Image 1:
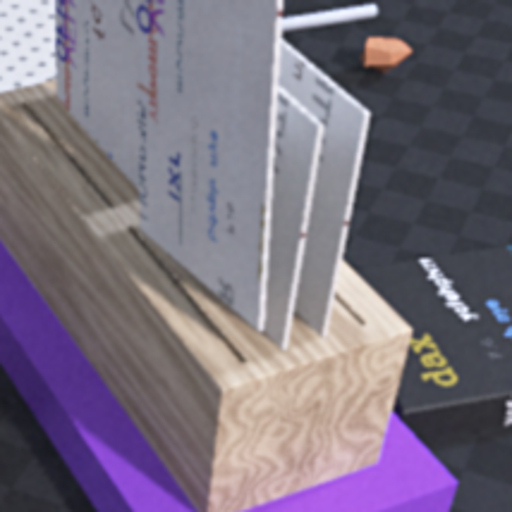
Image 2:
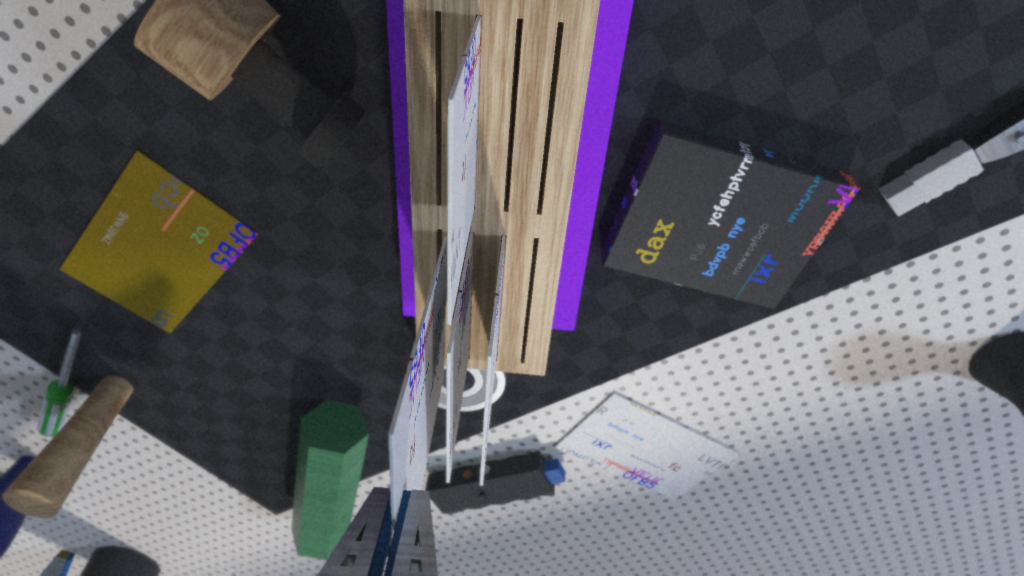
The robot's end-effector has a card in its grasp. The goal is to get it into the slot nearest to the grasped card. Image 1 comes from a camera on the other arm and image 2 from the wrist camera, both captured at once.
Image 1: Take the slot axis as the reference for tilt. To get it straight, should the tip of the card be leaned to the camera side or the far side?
Lean it 7.9° to the far side.
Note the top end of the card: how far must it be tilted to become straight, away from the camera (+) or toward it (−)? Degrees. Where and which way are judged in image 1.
-7.9°
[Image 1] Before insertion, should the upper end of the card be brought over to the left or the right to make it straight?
right
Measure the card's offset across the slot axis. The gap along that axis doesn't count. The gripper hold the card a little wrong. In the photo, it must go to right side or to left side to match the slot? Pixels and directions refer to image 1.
Left side
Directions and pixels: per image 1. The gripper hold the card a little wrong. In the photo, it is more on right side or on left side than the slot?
Right side
